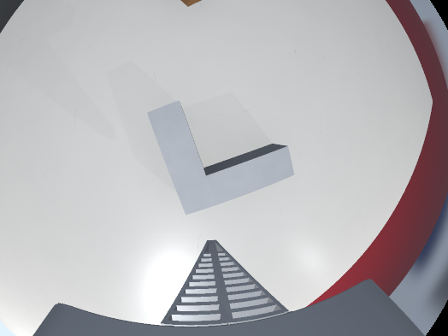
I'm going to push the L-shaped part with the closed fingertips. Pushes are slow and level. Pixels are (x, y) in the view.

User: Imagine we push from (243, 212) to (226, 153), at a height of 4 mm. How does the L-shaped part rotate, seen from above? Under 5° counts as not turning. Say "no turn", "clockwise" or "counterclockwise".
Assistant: counterclockwise
